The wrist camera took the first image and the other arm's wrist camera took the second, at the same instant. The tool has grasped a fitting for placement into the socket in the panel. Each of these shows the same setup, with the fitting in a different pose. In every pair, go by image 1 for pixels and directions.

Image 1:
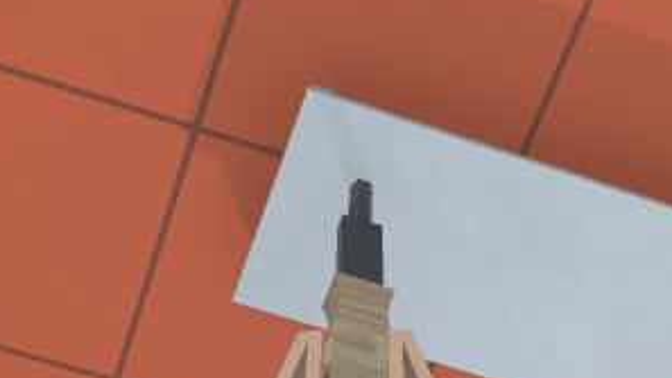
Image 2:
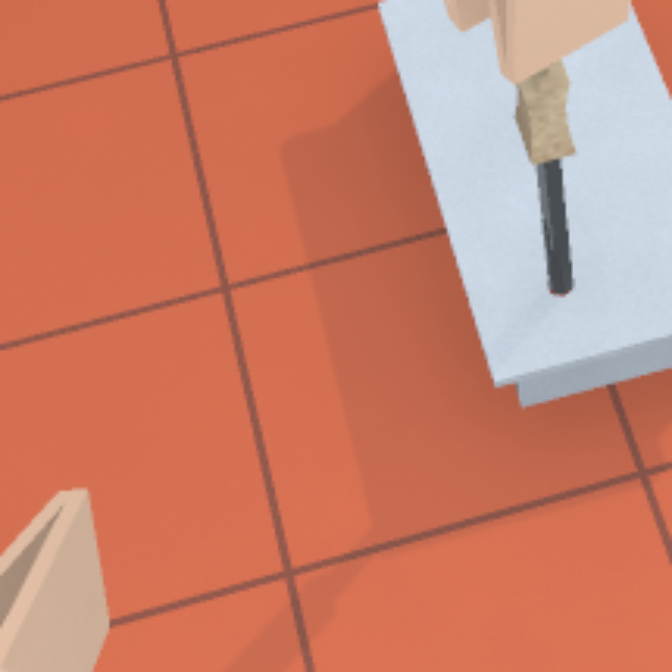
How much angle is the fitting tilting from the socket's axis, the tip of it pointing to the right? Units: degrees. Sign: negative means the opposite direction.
0
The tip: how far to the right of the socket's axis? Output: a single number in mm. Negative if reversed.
0.0
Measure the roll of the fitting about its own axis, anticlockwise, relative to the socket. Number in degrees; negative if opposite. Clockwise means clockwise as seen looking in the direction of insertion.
0
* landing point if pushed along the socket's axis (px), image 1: [360, 190]

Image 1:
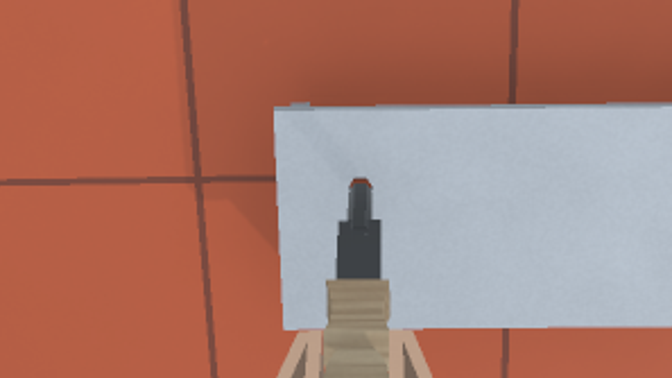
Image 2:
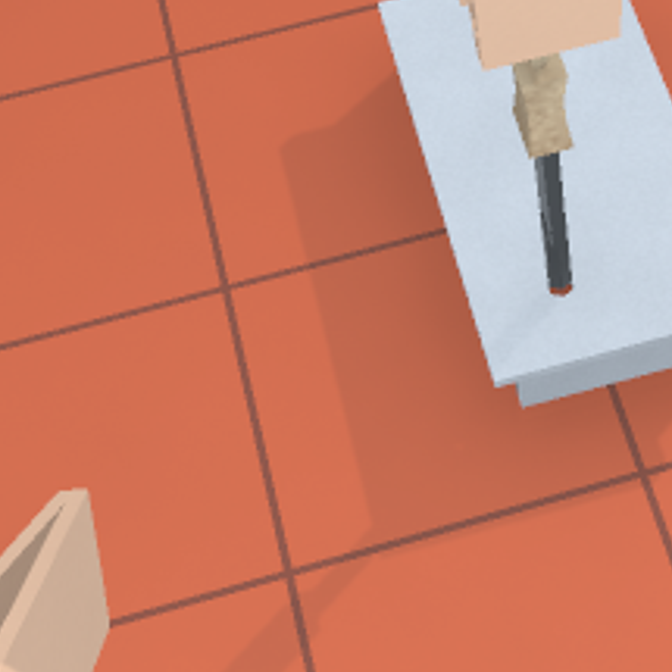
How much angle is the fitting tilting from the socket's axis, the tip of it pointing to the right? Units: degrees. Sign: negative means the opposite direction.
0
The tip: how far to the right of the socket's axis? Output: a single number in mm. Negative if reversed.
0.0
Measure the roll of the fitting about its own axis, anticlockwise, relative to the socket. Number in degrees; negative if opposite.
0
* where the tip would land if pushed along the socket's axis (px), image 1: [360, 187]

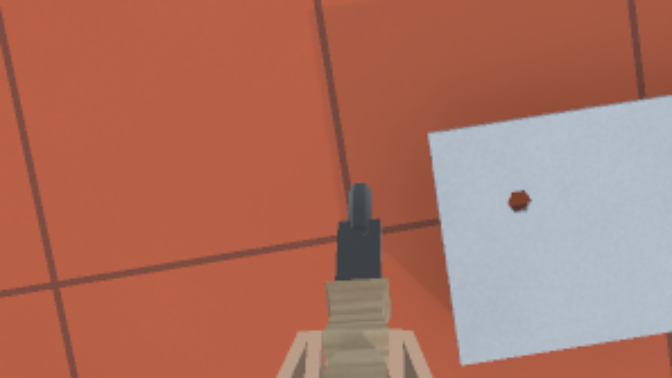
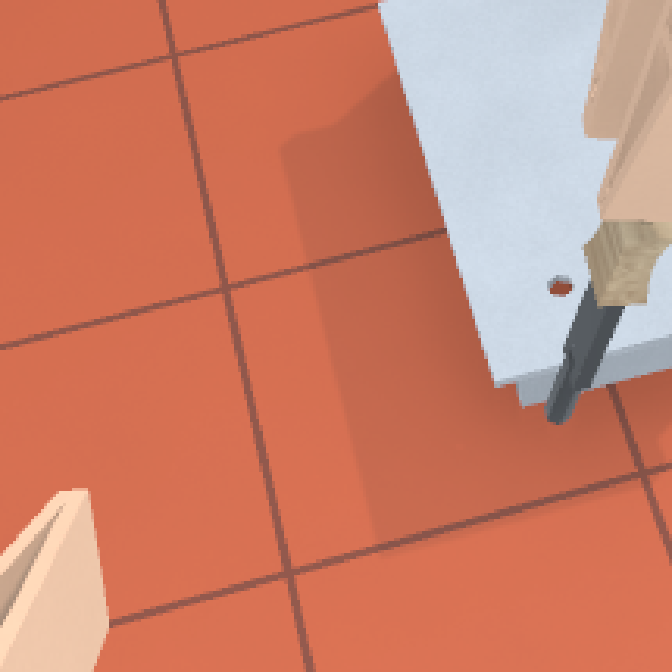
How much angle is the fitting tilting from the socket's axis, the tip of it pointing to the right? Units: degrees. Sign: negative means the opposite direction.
3
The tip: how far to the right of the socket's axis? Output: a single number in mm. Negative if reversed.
-25.7
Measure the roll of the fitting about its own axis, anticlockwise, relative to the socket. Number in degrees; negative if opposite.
-4
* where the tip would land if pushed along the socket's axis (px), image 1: [358, 183]

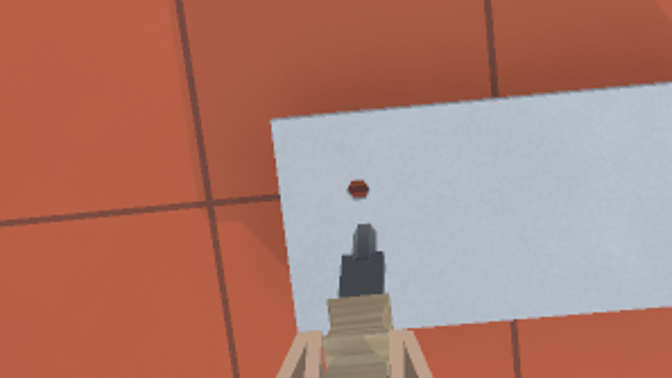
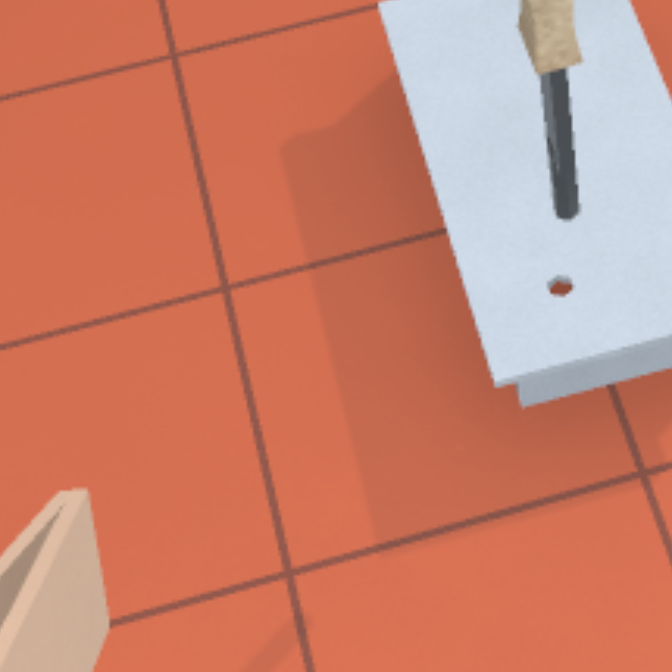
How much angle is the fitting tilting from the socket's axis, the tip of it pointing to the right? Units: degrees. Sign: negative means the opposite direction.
0
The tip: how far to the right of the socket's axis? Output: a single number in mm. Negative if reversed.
1.6
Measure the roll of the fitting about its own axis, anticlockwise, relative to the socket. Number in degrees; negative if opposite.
1
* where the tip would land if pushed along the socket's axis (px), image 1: [367, 202]
